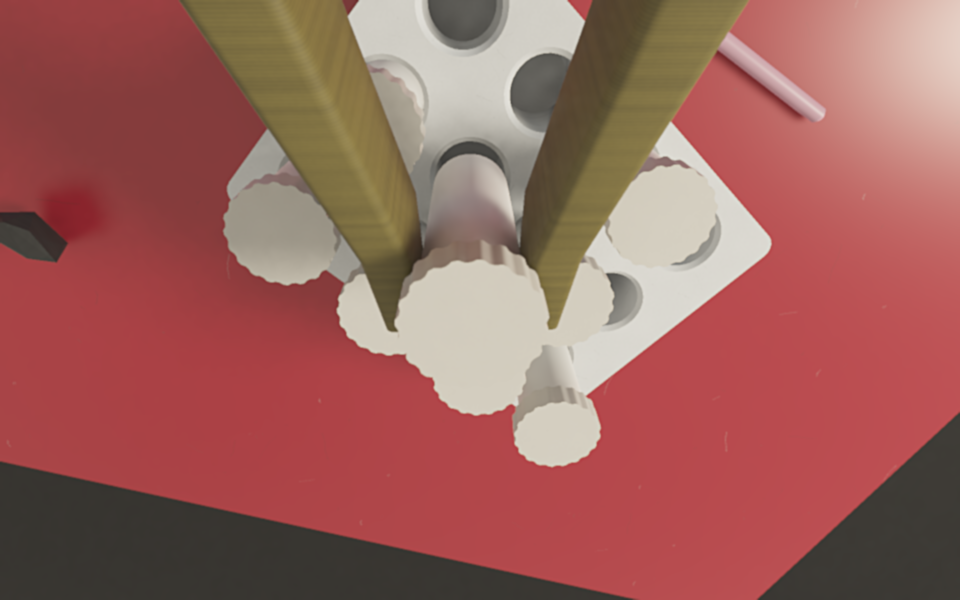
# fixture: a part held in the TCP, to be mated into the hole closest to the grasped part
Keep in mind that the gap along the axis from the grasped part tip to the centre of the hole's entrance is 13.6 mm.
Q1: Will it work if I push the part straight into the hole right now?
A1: Yes. It's lined up and straight, so push it straight in.

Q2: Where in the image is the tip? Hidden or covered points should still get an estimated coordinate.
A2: (470, 190)

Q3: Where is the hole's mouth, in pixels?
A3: (470, 178)

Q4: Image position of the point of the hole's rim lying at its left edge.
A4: (434, 179)

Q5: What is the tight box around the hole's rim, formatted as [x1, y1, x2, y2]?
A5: [434, 142, 505, 211]

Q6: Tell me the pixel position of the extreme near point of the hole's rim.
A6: (468, 142)

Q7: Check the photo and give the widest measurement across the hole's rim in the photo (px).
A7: 71

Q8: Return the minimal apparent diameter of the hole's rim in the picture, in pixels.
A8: 69

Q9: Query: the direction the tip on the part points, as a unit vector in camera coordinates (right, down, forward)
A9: [-0.03, -0.52, 0.86]

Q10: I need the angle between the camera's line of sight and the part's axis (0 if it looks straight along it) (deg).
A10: 19

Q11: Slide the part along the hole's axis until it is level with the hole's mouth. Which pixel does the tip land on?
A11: (469, 178)

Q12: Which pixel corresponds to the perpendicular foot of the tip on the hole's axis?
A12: (470, 190)

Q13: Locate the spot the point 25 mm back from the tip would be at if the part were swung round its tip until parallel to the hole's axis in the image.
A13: (471, 217)
